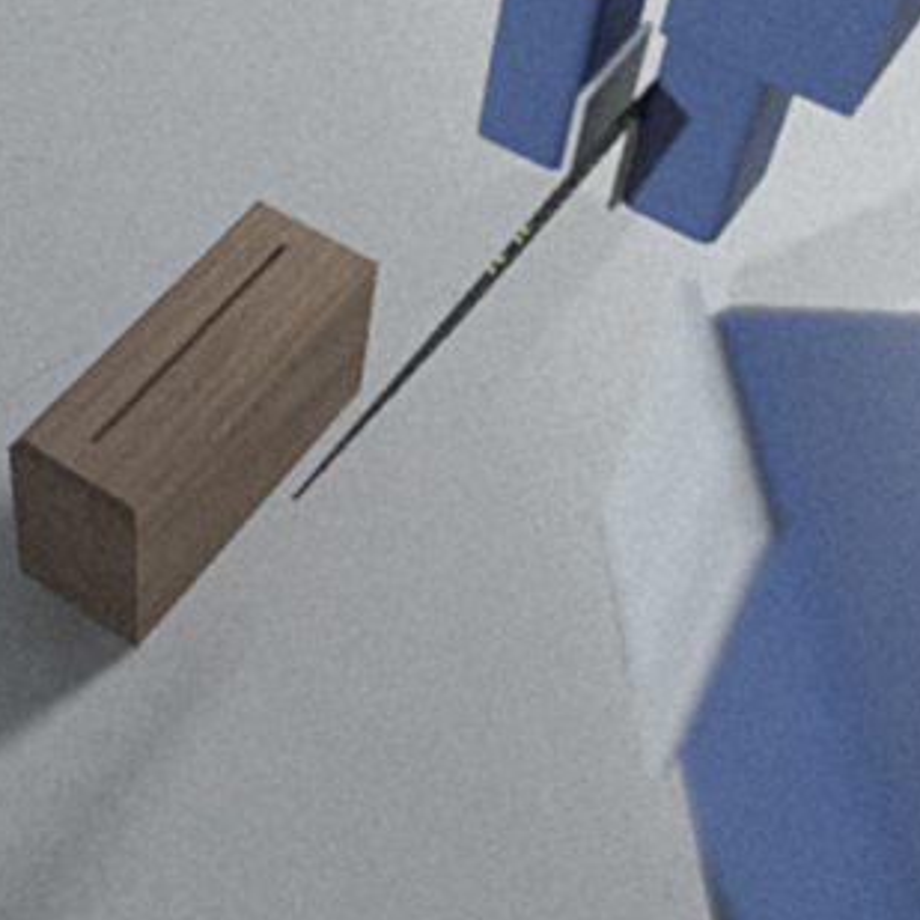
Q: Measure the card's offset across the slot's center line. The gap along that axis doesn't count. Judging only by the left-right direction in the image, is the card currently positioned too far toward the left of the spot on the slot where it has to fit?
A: No
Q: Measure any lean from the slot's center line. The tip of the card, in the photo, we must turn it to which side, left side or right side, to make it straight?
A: right
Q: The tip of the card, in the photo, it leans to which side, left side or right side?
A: left
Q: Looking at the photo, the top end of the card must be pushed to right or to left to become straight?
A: left
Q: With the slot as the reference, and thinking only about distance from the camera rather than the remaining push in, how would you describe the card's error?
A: Closer to the camera than the target
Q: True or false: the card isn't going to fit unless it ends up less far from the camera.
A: False
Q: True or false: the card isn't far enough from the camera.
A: True
